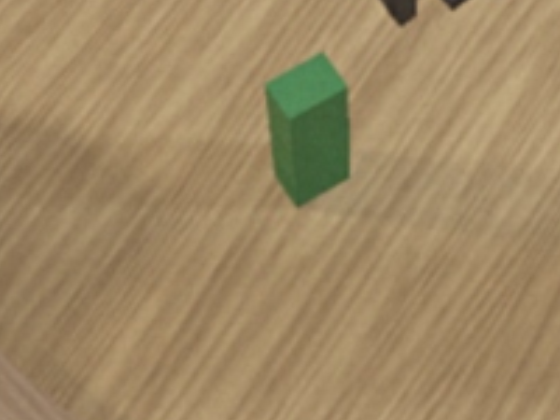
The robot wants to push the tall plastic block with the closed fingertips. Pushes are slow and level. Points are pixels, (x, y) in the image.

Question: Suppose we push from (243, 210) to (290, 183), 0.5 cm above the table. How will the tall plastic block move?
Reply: It slides along with almost no turn.
